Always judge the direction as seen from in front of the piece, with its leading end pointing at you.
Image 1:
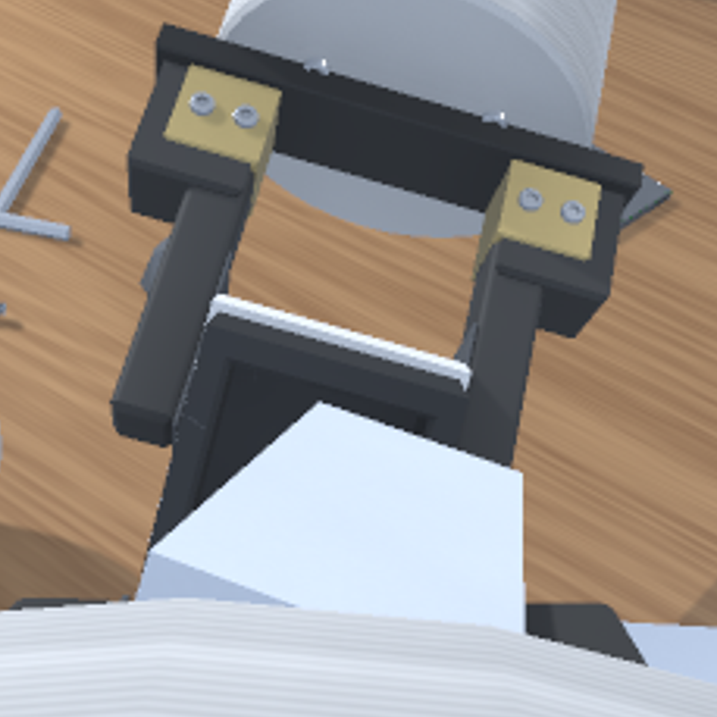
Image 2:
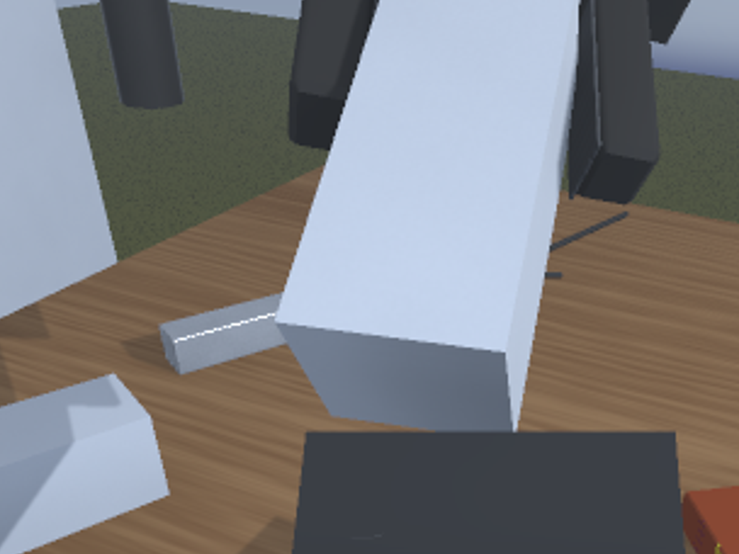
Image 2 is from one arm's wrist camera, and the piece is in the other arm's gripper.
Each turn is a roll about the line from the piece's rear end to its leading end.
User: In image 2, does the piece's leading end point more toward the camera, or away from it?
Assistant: Toward
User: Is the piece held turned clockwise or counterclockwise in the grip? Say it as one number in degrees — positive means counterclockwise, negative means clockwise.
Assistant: 18
